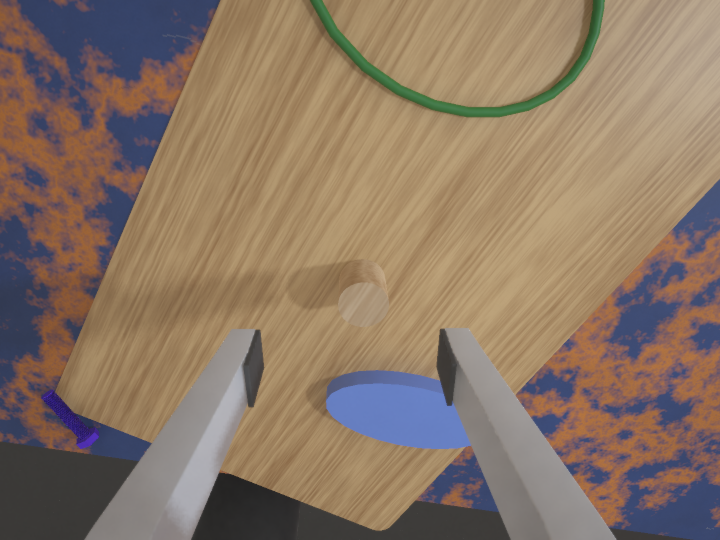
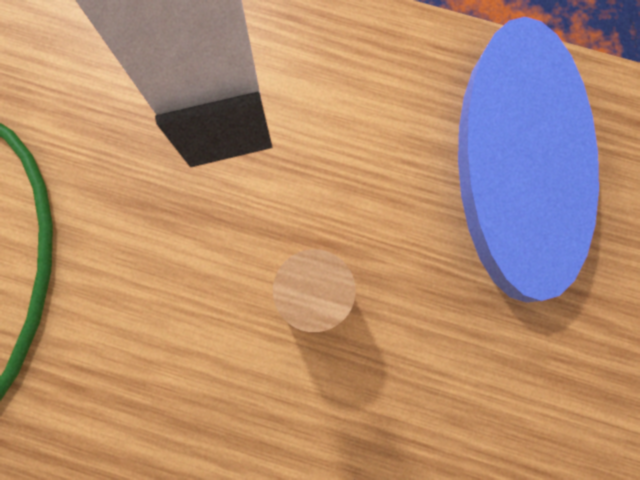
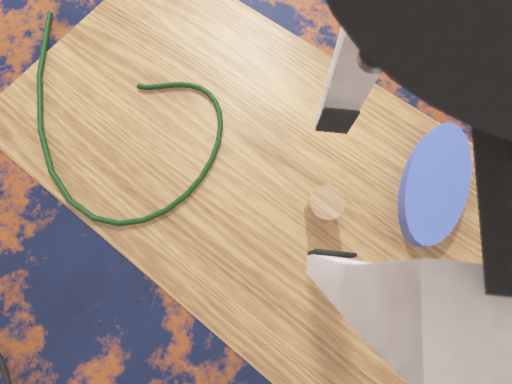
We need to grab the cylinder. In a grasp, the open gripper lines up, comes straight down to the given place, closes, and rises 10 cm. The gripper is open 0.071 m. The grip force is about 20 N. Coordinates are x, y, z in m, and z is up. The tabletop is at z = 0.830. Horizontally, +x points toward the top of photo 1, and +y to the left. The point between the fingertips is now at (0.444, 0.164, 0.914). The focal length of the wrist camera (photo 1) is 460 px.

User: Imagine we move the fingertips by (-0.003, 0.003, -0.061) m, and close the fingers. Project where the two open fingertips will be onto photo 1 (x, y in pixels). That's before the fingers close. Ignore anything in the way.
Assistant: (277, 286) and (412, 285)

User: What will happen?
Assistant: It's held firmly, and lifts cleanly.

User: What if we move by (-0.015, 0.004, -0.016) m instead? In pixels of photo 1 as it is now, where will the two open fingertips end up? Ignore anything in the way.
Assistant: (261, 354) and (419, 354)

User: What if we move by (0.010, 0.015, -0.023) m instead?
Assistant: (234, 298) and (395, 298)
